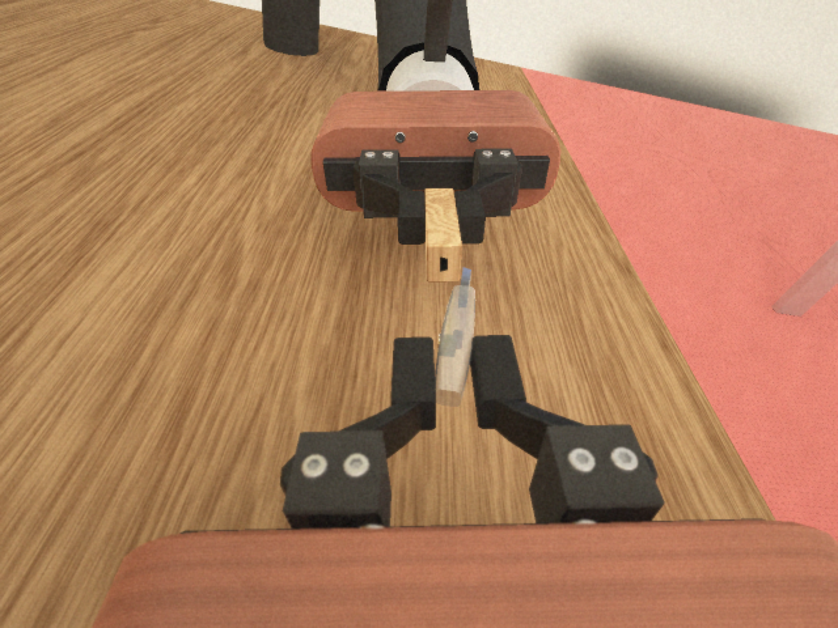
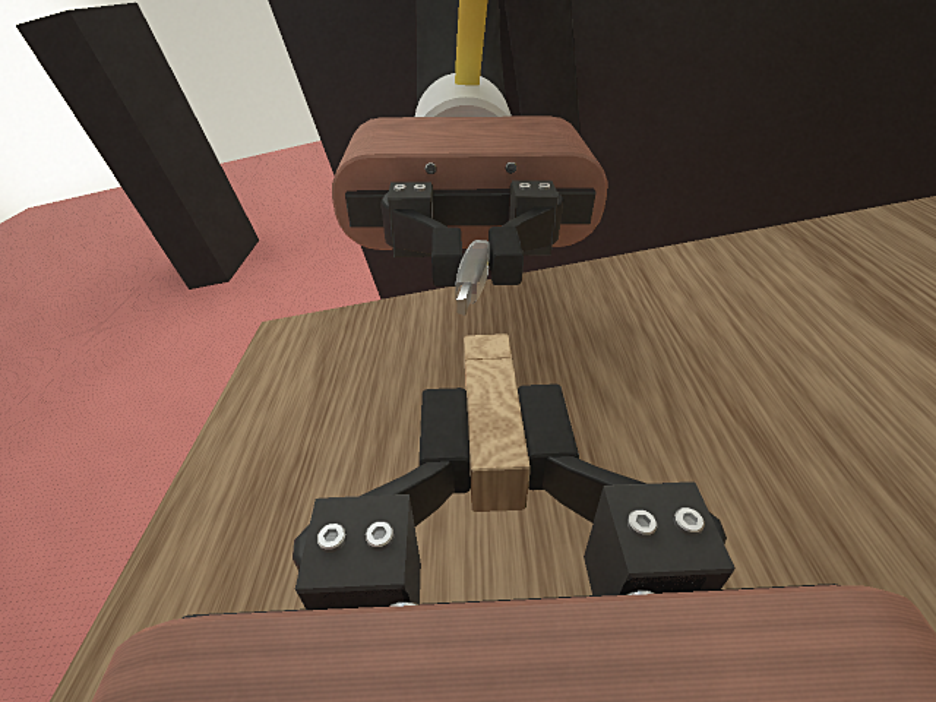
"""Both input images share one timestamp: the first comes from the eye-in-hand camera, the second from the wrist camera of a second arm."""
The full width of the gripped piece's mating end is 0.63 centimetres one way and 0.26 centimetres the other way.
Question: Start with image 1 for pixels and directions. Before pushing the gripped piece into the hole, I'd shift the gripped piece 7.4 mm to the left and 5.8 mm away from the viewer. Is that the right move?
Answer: Not yet. Swing the gripped piece's rear end 12° to the right and 6° toward the viewer, pivoting on its tip. Then make that move, and slide it straight in.
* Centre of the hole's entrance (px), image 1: (443, 264)
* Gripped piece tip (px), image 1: (466, 274)
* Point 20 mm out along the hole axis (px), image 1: (447, 299)
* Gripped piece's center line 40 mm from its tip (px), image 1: (451, 376)
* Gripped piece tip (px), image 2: (461, 306)
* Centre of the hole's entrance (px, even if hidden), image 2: (485, 356)
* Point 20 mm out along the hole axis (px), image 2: (481, 315)
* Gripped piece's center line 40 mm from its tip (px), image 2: (478, 256)
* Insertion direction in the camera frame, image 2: [0.04, 0.65, -0.76]
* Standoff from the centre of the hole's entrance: 15.4 mm
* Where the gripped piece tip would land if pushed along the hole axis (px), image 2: (462, 338)
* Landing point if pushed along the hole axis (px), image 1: (462, 248)
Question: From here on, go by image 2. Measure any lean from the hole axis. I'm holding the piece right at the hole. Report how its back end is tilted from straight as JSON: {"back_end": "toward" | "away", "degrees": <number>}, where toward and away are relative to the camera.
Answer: {"back_end": "away", "degrees": 8}
